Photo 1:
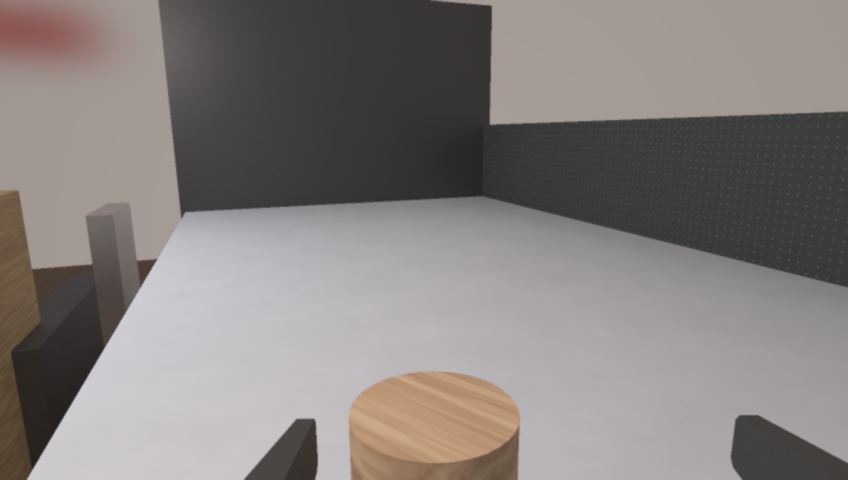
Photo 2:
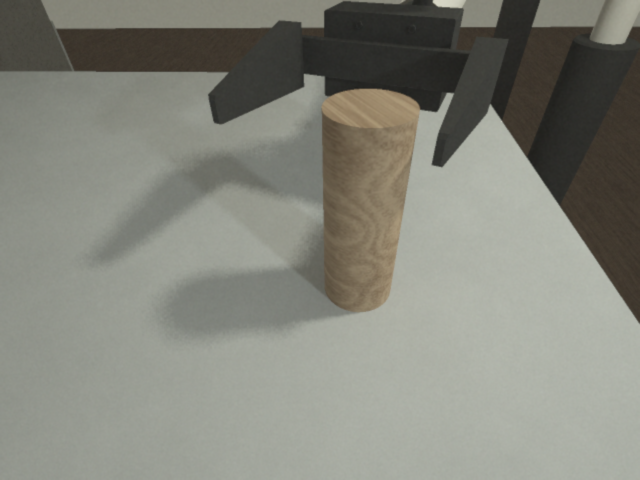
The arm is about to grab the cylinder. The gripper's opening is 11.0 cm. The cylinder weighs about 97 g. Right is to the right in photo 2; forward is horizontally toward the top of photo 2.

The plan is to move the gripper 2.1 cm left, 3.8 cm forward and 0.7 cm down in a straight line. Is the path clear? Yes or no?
No
